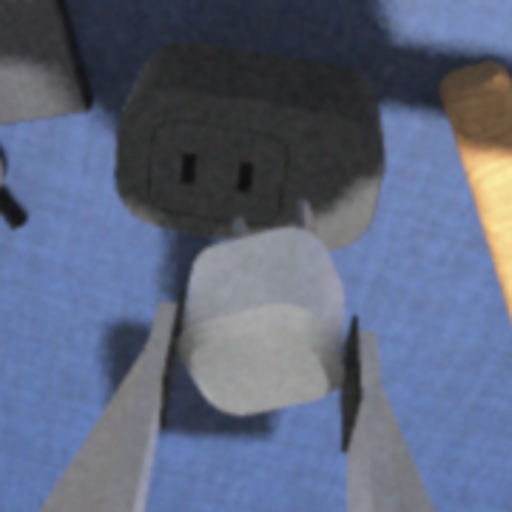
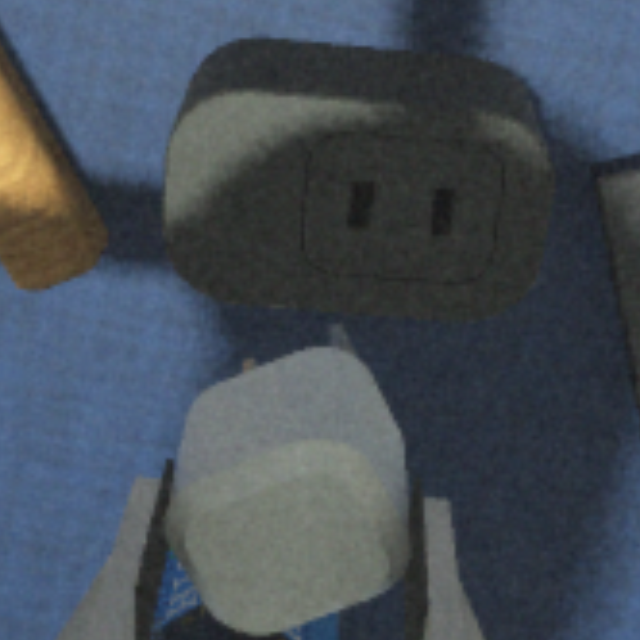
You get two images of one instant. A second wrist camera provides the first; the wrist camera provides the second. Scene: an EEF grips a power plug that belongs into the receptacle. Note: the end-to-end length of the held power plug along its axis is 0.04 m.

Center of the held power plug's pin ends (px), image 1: (275, 220)
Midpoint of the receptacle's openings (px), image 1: (216, 174)
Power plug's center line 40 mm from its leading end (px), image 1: (260, 372)
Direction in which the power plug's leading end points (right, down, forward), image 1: [0.00, -0.46, 0.89]
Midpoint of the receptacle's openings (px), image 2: (401, 210)
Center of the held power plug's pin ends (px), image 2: (301, 359)
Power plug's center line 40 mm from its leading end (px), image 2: (287, 552)
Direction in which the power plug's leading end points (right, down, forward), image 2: [-0.04, -0.35, 0.93]
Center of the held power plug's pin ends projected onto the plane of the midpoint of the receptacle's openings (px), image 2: (310, 259)
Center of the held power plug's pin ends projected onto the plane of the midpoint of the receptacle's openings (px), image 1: (282, 145)
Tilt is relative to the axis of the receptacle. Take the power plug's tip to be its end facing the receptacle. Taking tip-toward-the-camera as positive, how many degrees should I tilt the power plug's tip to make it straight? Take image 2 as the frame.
2 degrees
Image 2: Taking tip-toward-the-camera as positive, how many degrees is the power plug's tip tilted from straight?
-2 degrees
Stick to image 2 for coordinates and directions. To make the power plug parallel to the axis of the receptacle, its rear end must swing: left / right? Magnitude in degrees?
Left, 1 deg
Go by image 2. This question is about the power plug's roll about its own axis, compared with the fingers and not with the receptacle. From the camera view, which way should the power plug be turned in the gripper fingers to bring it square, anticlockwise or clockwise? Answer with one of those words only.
clockwise
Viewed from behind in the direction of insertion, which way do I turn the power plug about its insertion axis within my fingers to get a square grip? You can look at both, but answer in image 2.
Clockwise
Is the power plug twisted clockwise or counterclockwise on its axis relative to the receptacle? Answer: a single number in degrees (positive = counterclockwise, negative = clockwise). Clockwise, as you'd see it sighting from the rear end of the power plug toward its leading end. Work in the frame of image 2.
29
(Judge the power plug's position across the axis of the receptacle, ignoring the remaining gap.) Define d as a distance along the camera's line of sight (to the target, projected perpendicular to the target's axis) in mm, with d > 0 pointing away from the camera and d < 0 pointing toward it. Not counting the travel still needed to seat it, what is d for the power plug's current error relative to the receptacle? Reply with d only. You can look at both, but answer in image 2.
9
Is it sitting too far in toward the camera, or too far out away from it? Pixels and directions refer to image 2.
Too far out away from it
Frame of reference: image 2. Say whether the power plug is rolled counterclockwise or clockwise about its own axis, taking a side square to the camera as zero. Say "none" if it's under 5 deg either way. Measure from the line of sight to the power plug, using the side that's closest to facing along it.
Counterclockwise
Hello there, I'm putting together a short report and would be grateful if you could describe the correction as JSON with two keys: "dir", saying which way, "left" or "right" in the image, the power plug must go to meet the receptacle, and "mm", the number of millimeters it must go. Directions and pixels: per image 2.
{"dir": "right", "mm": 14}
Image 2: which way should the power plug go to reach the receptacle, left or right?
right
